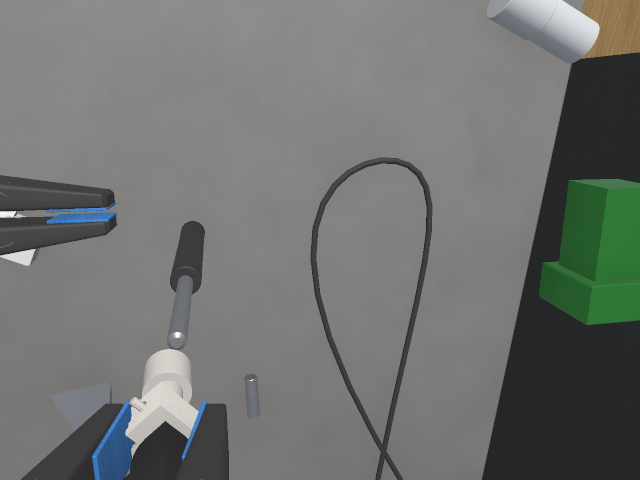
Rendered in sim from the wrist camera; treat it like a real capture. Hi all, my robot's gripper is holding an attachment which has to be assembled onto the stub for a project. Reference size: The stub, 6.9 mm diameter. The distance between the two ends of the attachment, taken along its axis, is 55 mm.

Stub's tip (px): (176, 342)
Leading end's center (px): (168, 368)
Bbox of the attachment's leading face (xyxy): [144, 348, 191, 388]
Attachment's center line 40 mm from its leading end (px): (165, 453)
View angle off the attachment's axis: 31°
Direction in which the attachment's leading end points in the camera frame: [-0.25, -0.30, 0.92]
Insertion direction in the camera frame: [-0.19, -0.25, 0.95]
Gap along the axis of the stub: 16.7 mm
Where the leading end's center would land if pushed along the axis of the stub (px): (171, 345)
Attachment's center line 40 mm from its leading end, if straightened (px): (155, 447)

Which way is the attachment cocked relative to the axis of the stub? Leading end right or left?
Left

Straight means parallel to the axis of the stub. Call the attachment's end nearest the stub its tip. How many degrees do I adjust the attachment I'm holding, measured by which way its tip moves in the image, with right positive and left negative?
4°

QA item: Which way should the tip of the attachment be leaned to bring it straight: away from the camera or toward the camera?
The tip should be leaned 2° away from the camera.

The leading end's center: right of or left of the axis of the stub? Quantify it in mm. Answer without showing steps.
Left, 1.4 mm

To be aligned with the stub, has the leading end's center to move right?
Yes

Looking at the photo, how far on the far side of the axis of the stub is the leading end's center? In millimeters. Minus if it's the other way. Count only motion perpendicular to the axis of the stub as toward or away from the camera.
1.1

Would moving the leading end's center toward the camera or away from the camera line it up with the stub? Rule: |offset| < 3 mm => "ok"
ok
